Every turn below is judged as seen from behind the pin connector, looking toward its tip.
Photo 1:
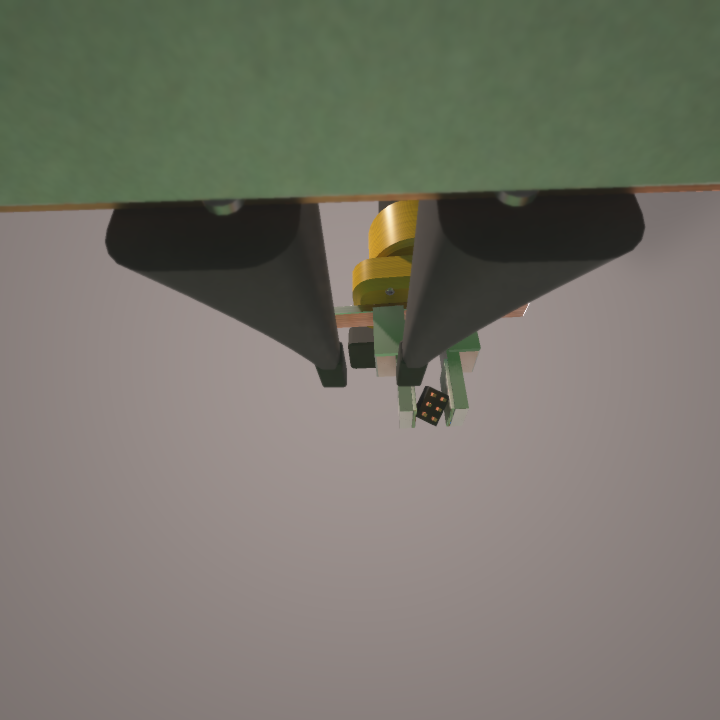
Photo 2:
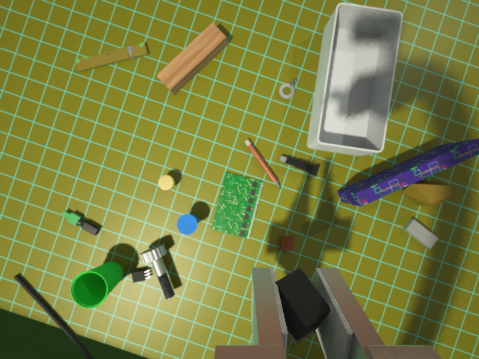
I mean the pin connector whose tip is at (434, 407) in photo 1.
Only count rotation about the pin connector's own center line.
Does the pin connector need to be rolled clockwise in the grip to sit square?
Yes

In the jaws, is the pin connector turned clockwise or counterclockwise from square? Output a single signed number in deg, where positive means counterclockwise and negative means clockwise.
+29
